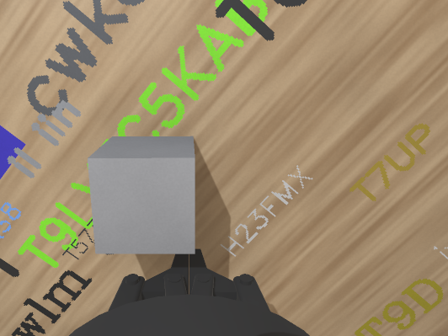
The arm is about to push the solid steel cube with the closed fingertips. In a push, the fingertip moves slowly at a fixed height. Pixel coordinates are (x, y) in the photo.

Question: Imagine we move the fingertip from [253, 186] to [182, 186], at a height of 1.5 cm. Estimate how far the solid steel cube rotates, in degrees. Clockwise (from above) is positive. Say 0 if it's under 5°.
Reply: 0
